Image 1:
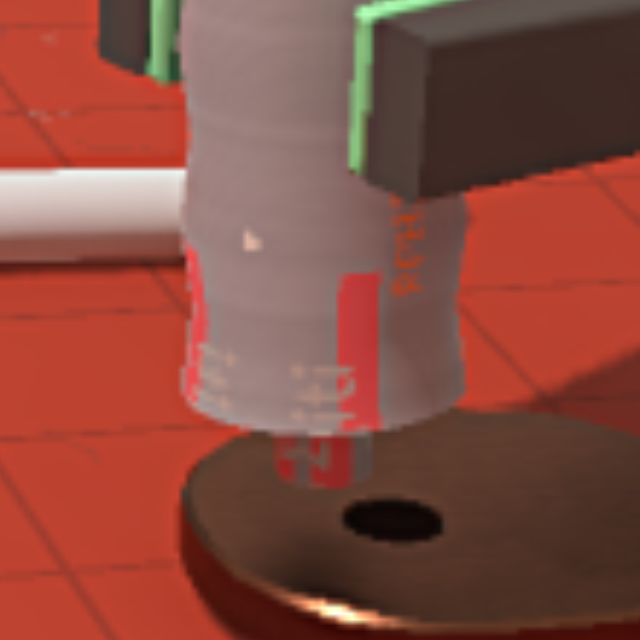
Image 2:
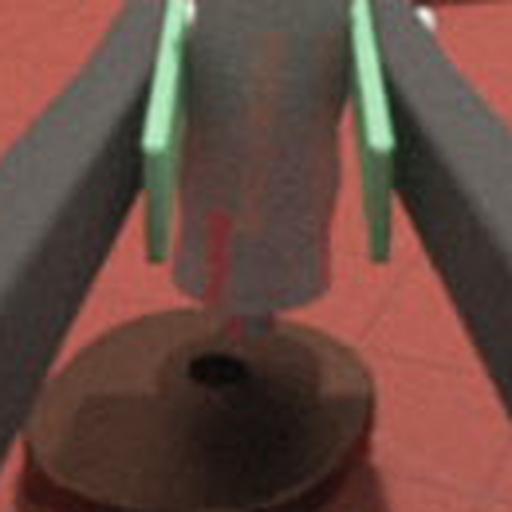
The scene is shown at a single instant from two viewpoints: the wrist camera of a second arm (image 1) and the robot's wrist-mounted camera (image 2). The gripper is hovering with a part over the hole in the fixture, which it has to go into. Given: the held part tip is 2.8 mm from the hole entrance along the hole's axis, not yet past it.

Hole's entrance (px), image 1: x=393, y=520
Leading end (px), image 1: x=325, y=471
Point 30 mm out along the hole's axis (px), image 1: x=438, y=21
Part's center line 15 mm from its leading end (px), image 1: x=324, y=220
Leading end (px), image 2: x=247, y=324
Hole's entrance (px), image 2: x=218, y=369
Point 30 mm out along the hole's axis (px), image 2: x=215, y=66
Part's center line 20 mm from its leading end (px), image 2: x=263, y=124
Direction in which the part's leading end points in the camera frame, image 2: [-0.08, 0.97, 0.24]
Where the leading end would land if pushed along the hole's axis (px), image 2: x=247, y=351
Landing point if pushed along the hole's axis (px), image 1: x=321, y=516
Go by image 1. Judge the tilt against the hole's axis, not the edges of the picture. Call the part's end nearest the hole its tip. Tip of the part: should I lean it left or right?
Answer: Left.
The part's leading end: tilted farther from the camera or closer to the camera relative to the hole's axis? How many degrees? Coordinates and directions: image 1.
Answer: 2° closer
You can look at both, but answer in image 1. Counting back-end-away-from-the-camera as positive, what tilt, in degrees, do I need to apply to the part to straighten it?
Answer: -2 degrees
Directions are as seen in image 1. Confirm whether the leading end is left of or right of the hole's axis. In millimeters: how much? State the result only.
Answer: 4.1 mm left
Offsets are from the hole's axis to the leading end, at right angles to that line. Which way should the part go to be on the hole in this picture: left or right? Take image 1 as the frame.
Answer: right
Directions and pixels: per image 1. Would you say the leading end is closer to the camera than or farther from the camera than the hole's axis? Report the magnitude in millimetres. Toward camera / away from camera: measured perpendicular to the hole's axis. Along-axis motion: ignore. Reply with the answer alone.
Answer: 0.4 mm closer
